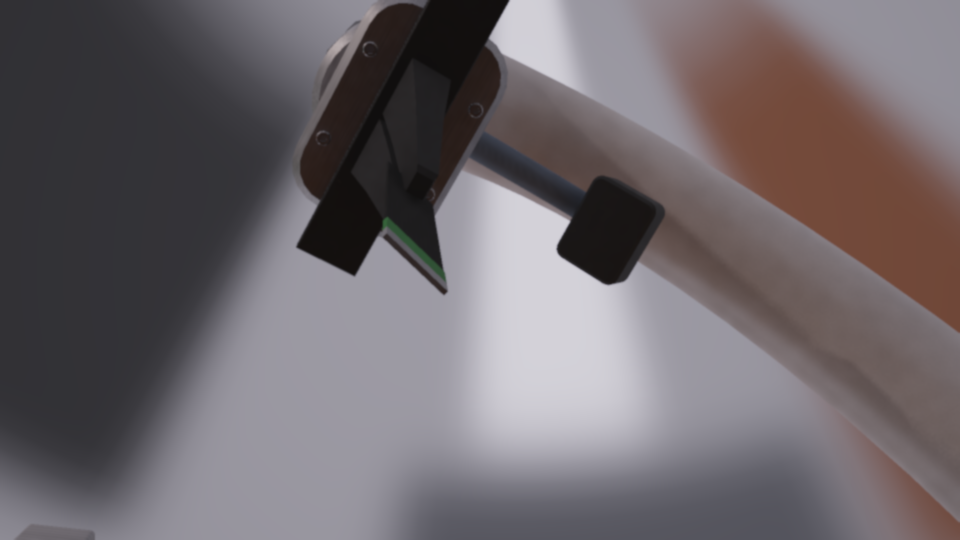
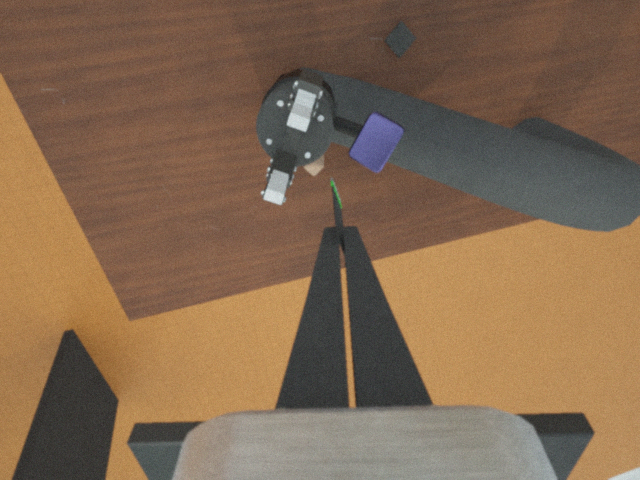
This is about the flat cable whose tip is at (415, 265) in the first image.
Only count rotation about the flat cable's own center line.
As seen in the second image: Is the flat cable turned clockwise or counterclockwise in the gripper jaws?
Counterclockwise
